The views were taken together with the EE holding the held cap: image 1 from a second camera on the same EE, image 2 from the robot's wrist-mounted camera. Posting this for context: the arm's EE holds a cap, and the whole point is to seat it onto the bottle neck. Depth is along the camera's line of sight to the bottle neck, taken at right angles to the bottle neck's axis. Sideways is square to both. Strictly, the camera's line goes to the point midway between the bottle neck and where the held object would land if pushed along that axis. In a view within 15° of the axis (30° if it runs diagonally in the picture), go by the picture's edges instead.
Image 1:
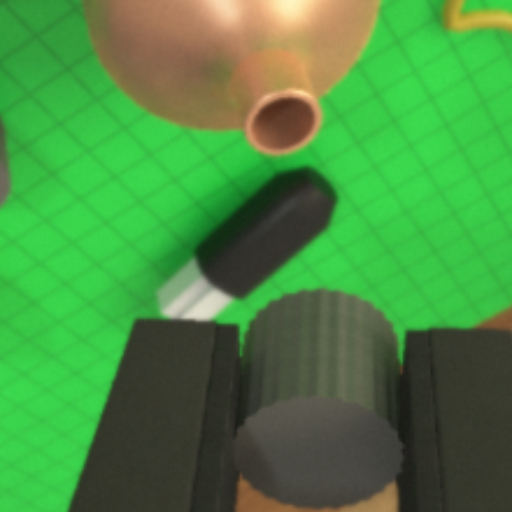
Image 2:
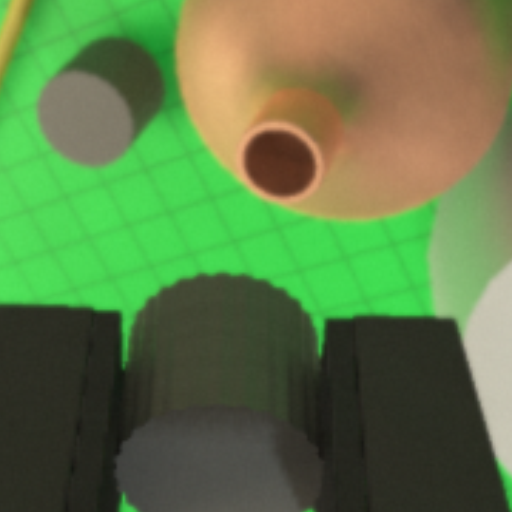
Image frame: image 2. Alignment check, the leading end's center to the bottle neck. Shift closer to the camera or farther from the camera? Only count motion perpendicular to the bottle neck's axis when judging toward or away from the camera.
Farther
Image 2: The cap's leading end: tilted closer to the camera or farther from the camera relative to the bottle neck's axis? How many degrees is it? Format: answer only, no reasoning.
Closer, 1°
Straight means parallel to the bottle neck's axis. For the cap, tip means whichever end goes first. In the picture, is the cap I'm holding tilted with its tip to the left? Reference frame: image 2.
Yes
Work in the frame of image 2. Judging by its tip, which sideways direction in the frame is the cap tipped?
Left
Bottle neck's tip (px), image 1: (283, 124)
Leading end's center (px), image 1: (320, 347)
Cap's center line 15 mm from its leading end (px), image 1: (317, 449)
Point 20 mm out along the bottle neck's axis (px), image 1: (322, 225)
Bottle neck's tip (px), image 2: (279, 163)
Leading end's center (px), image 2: (223, 343)
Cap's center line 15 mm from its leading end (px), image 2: (219, 468)
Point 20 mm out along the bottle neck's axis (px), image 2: (227, 248)
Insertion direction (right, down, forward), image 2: [0.34, -0.52, 0.79]
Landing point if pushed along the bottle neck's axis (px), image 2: (322, 162)
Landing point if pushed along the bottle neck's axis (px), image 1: (247, 136)
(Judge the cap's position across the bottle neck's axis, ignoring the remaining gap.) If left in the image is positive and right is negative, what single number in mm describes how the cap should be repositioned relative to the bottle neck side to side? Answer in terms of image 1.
-5.2 mm
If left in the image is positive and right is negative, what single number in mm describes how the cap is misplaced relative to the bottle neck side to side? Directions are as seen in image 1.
+5.2 mm
